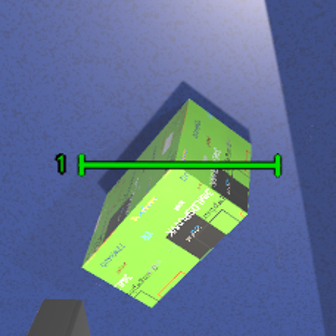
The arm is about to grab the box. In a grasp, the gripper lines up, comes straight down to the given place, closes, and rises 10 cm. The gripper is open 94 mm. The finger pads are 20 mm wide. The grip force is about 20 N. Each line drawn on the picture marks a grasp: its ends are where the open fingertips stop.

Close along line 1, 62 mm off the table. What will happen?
It slips out as the fingers close.
